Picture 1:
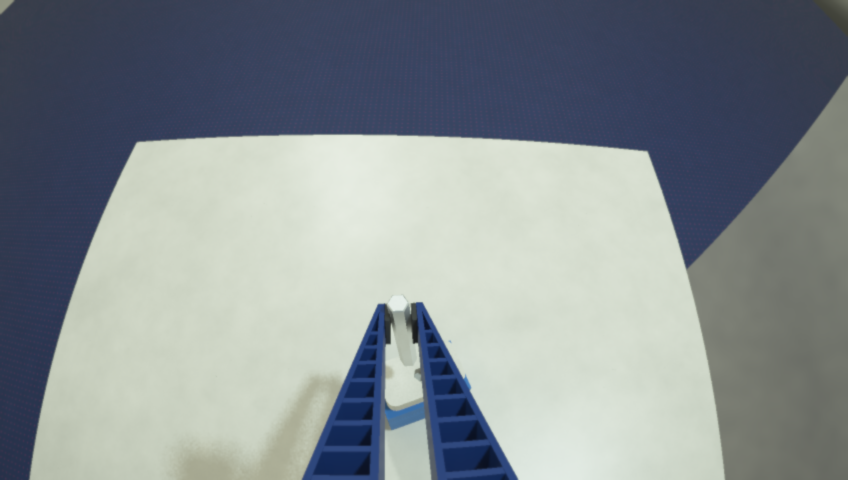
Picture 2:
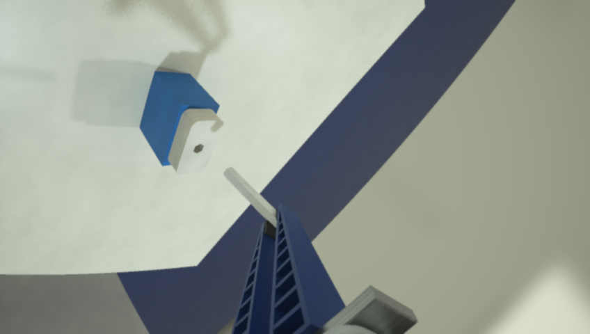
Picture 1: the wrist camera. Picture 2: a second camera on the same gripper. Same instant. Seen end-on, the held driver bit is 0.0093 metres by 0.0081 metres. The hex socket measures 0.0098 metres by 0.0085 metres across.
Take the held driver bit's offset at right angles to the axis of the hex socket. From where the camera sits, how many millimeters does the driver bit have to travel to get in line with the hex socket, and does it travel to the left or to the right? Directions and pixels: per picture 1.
7.4 mm, to the right
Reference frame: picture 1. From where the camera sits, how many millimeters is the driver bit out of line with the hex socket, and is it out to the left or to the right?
7.4 mm, to the left
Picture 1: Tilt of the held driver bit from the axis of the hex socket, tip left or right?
right
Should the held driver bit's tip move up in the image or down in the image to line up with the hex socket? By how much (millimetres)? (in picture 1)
1.0 mm up
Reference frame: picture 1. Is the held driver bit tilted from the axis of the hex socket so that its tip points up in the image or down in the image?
down
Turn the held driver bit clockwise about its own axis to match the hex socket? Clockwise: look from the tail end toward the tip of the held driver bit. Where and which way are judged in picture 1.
no
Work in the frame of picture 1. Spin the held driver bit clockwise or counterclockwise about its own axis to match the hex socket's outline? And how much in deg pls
18 degrees counterclockwise
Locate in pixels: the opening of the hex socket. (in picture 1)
[421, 374]
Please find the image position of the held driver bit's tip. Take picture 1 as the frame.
[408, 359]
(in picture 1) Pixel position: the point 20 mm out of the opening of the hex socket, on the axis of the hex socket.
[421, 365]
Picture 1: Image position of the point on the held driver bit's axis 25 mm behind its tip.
[405, 342]
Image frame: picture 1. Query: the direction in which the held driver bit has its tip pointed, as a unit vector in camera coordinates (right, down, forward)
[0.03, 0.57, 0.82]
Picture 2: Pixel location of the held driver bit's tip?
[227, 171]
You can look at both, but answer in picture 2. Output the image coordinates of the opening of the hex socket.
[198, 148]
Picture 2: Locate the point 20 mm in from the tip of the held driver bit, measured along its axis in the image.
[245, 189]
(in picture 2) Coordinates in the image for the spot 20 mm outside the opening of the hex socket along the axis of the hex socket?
[211, 165]
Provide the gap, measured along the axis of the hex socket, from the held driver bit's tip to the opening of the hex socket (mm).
35.5
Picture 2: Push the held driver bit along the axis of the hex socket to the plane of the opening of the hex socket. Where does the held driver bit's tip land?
[203, 141]
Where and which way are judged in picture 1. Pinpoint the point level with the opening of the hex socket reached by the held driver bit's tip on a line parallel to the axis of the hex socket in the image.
[409, 375]
